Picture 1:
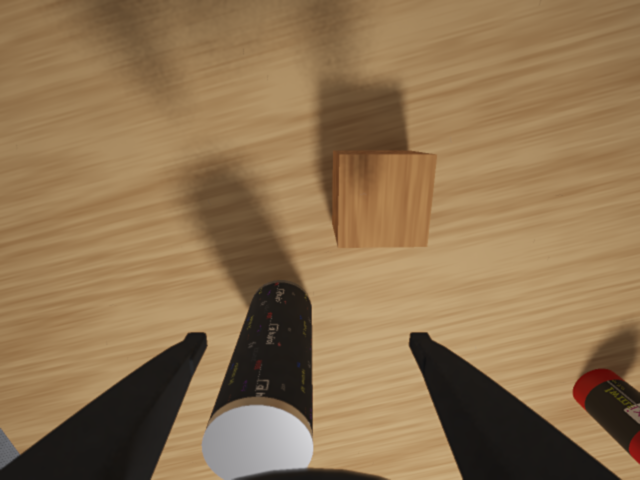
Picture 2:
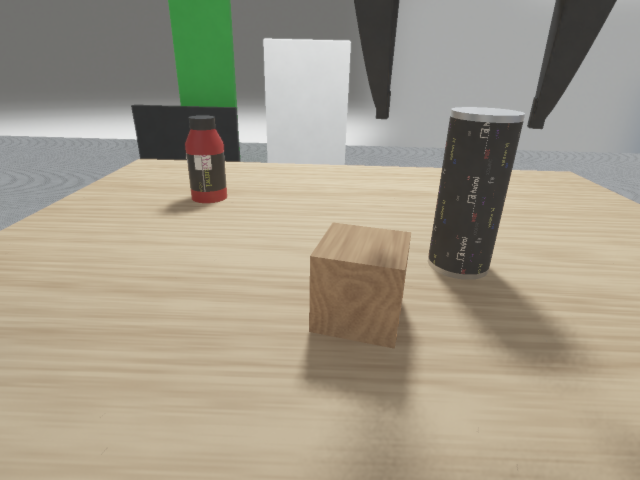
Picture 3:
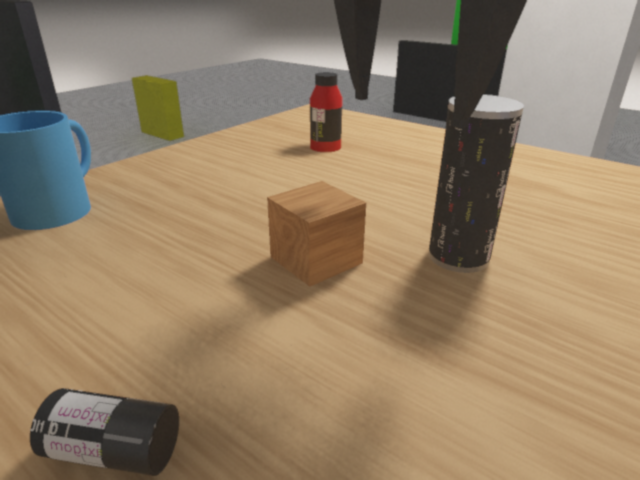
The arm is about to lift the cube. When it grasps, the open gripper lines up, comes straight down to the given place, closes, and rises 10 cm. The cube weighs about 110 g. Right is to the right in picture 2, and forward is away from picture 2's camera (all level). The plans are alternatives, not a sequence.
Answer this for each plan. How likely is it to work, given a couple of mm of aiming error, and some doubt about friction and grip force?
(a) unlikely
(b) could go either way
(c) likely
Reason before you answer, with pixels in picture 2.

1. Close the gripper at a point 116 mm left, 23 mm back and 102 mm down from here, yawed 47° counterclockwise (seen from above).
Open fingertips: (216, 288) and (330, 259)
Their height above the table: 30 mm
Way in: a finger hits the cube at (330, 225).
Answer: a

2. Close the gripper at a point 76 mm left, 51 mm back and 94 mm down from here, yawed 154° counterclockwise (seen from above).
Open fingertips: (287, 261) and (393, 312)
Their height above the table: 38 mm
Way in: clear.
The fingers overlap it by 20 mm from their tips.
They meet a corner or a slope.
That's too steep for friction to hold.
Answer: a

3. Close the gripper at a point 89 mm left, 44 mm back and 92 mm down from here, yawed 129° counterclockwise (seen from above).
Open fingertips: (292, 249) and (343, 314)
Their height above the table: 39 mm
Way in: clear.
The fingers overlap it by 18 mm from their tips.
They meet a corner or a slope.
That's too steep for friction to hold.
Answer: a

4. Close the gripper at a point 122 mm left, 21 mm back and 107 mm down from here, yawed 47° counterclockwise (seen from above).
Open fingertips: (208, 292) and (321, 263)
Their height above the table: 25 mm
Way in: a finger hits the cube at (330, 224).
Answer: a

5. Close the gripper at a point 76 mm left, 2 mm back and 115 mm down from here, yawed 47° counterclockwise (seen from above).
Open fingertips: (281, 289) and (377, 263)
Their height above the table: 16 mm
Way in: clear.
The fingers overlap it by 41 mm from their tips.
They meet a corner or a slope.
That's too steep for friction to hold.
Answer: a

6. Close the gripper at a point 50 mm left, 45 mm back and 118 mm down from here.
Open fingertips: (310, 301) and (439, 325)
Their height above the table: 13 mm
Way in: clear.
The fingers overlap it by 45 mm from their tips.
Width at the pads: 57 mm
Once gripped, the pads press on it about 5° from head-on.
Weight: about 110 g
Center of mass: (361, 280), 12 mm horizontally from the middle of where it's gripped
The pads can hold that.
Answer: c

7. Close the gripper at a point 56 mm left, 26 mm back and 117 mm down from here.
Open fingertips: (303, 285) and (423, 306)
Their height above the table: 14 mm
Way in: clear.
The fingers overlap it by 44 mm from their tips.
Width at the pads: 57 mm
Once gripped, the pads press on it head-on.
Weight: about 110 g
Center of mass: (361, 280), 5 mm horizontally from the middle of where it's gripped
The pads can hold that.
Answer: c

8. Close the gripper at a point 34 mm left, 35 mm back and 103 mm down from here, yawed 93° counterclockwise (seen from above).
Open fingertips: (391, 322) and (399, 257)
Their height above the table: 28 mm
Way in: clear.
The fingers overlap it by 29 mm from their tips.
Width at the pads: 57 mm
Once gripped, the pads press on it head-on.
Weight: about 110 g
Center of mass: (361, 280), 24 mm horizontally from the middle of where it's gripped
The pads can hold that.
Answer: c
